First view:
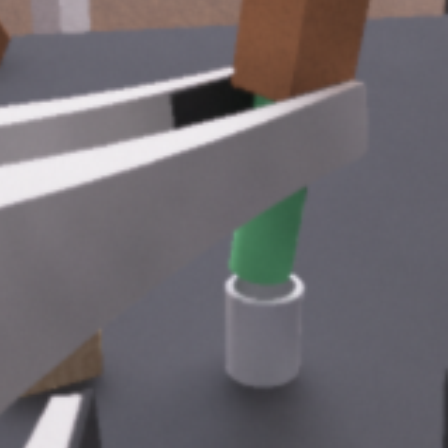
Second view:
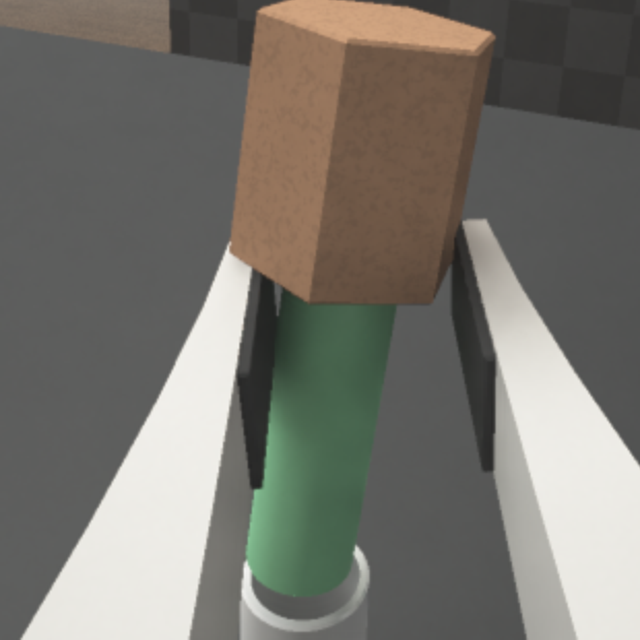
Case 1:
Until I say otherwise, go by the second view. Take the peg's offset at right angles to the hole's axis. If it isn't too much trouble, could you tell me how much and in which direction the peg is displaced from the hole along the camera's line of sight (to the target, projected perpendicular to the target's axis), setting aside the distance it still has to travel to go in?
0.6 mm toward the camera

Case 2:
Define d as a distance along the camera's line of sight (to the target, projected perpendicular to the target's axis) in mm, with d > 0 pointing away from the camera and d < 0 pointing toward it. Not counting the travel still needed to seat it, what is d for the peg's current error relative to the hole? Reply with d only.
-0.6

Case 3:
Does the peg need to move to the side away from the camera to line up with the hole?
Yes

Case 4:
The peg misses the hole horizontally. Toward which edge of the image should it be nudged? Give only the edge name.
right

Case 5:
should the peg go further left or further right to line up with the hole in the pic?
further right

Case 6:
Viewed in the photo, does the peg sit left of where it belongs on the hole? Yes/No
Yes

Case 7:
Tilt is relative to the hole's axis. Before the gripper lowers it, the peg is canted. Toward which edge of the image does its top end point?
Right

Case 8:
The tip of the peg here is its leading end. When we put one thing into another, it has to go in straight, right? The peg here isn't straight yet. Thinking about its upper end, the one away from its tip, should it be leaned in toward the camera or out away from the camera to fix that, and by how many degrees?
In toward the camera, 4 degrees.
